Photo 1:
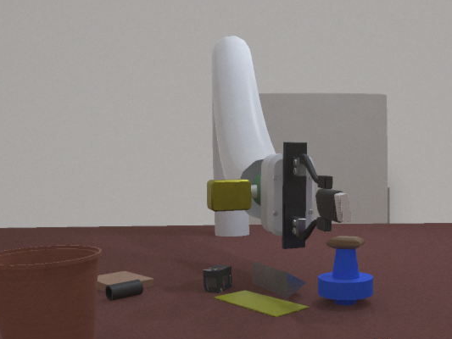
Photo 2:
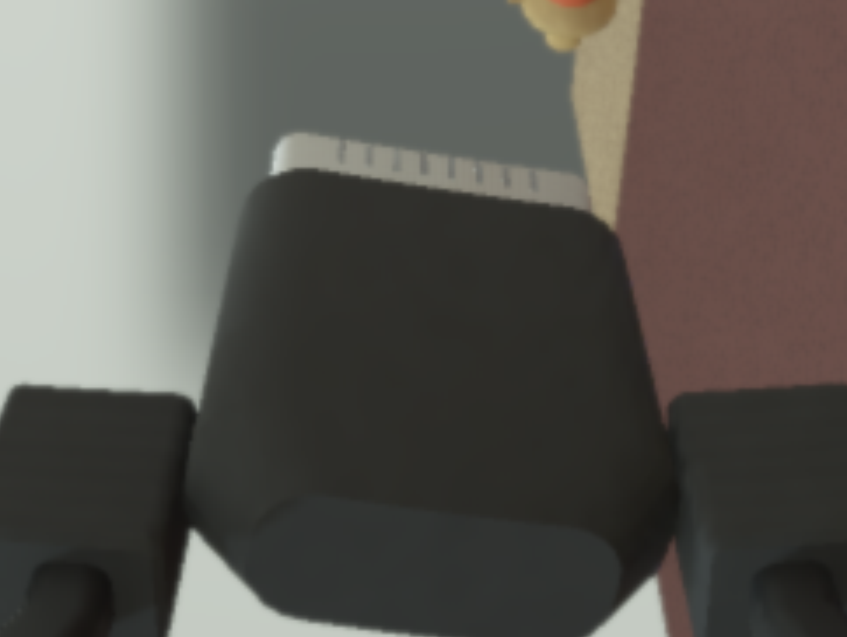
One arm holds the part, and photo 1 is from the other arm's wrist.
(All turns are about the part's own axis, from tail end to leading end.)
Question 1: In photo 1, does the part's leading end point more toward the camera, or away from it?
Toward
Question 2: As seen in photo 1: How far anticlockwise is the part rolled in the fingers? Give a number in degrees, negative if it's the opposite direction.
+10.1
